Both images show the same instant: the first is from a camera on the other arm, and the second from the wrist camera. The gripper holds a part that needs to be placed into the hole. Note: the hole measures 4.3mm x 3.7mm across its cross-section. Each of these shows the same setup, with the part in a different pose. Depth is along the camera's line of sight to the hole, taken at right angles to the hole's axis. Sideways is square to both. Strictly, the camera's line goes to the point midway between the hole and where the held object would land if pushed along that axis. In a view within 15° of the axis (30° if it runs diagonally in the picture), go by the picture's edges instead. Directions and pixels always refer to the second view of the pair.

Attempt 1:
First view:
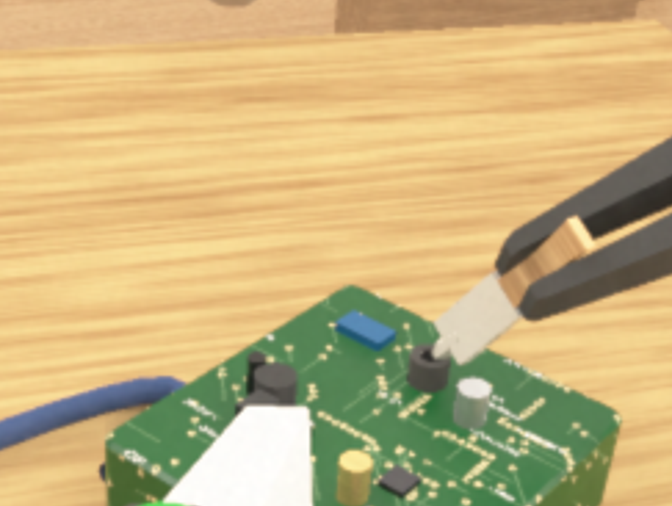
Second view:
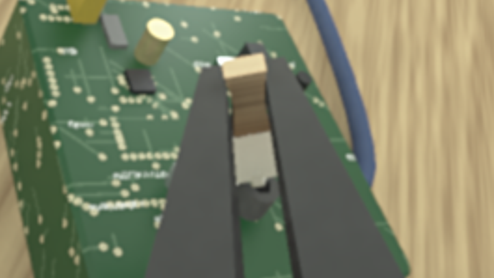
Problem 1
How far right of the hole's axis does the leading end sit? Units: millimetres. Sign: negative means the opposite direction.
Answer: -0.7
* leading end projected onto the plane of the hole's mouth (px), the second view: x=256, y=184

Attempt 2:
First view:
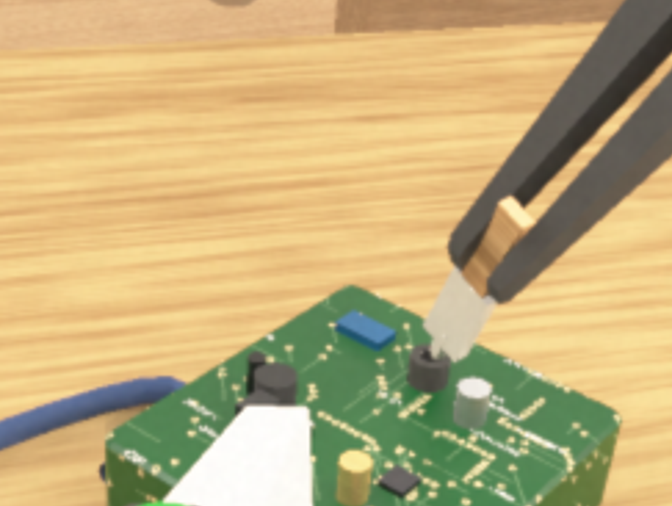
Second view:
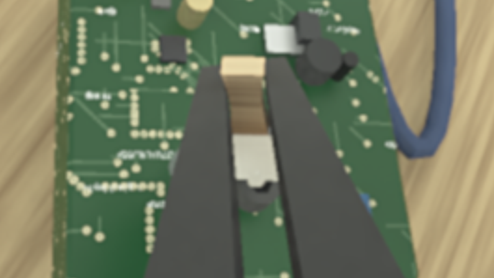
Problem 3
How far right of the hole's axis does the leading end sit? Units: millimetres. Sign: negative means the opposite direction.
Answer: -1.0
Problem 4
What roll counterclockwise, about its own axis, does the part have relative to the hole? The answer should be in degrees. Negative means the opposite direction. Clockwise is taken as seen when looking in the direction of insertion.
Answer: -10
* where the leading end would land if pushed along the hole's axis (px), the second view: x=255, y=183

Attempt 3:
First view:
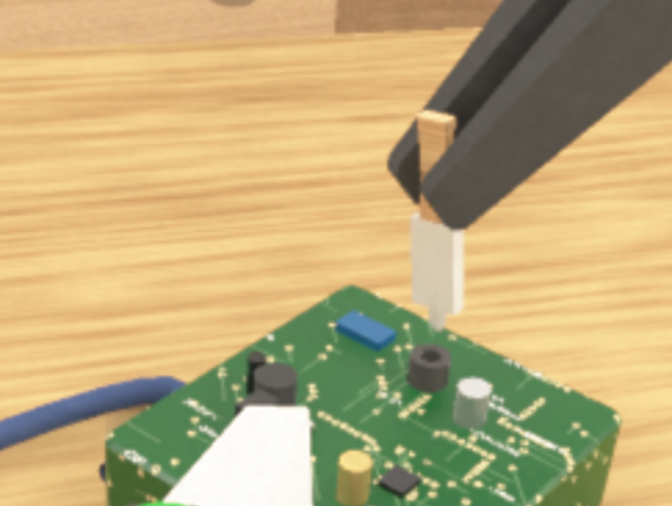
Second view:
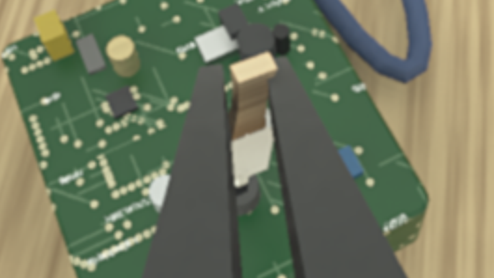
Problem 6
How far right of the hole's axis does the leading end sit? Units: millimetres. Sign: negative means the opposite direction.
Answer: 0.2
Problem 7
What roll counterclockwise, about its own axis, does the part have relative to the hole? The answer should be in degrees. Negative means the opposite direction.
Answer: 0
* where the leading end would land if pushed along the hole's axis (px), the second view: x=240, y=191
